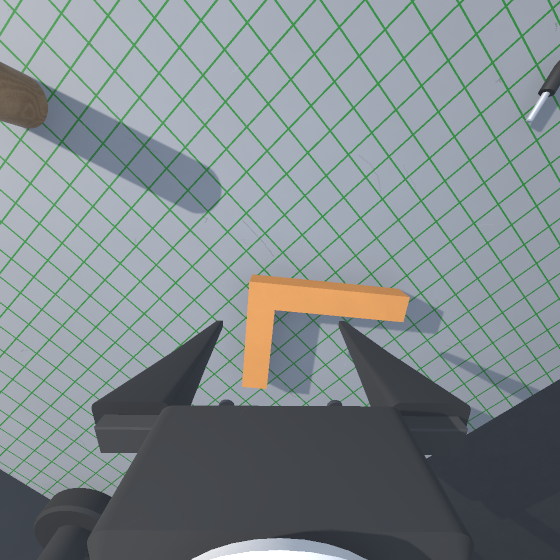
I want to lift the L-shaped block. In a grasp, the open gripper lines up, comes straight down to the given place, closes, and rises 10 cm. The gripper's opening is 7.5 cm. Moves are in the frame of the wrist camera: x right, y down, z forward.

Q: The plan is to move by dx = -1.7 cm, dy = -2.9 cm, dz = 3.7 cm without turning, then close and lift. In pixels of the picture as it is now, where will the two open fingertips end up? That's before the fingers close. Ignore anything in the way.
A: (212, 279) and (306, 279)

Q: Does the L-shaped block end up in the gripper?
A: No.

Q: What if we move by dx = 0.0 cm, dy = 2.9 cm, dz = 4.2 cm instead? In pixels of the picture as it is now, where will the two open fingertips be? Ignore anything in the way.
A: (234, 350) and (326, 350)

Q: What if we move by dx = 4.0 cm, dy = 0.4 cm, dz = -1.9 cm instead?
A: (284, 335) and (415, 335)

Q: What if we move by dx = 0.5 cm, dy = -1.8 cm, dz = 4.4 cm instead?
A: (240, 292) and (331, 293)

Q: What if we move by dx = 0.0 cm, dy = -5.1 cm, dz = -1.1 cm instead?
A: (219, 242) and (342, 242)
